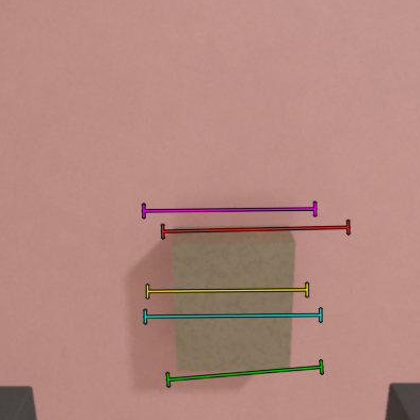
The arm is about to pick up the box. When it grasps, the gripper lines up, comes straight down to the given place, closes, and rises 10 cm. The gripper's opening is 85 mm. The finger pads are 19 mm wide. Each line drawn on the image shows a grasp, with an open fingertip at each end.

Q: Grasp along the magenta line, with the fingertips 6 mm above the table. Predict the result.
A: A finger catches its edge, and pushes it aside.
